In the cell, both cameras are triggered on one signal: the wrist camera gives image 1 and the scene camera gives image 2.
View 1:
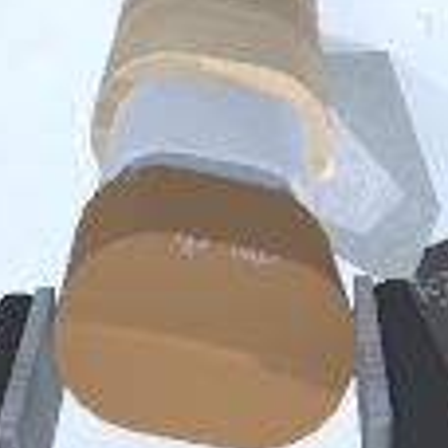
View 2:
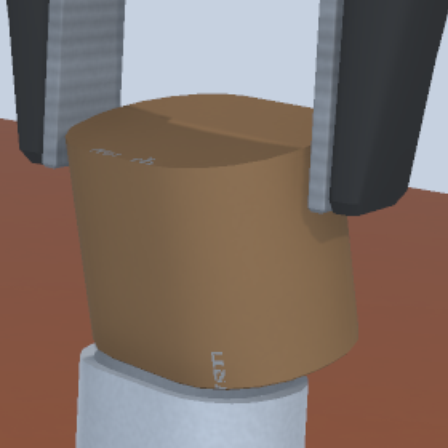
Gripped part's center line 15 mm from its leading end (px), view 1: [204, 307]
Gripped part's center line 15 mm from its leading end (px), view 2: [210, 220]
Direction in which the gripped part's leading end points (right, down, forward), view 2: [0.11, 0.97, 0.22]
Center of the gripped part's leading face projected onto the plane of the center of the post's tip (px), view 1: [203, 252]
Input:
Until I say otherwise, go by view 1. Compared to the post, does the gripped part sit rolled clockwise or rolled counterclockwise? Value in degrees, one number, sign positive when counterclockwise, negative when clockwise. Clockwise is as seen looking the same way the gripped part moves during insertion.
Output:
-4
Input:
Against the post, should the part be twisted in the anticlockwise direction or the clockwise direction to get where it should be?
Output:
anticlockwise
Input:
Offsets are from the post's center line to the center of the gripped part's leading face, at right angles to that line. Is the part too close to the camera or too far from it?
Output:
Too far
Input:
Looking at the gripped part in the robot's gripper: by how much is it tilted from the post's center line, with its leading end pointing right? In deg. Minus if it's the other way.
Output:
-3
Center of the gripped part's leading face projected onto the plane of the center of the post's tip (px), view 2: [223, 357]
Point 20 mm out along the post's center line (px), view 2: [201, 203]
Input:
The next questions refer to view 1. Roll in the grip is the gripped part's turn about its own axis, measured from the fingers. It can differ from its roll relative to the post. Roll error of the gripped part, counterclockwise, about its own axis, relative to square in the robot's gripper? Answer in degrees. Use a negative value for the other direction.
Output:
-17
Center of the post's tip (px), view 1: [204, 215]
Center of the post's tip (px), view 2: [192, 366]
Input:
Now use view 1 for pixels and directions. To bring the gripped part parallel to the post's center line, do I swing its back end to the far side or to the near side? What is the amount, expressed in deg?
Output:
11° to the far side
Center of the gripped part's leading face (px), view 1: [202, 263]
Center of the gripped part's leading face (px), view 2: [224, 335]
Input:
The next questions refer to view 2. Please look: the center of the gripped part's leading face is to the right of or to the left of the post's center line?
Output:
Right
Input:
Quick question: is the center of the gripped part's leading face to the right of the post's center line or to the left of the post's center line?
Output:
Right
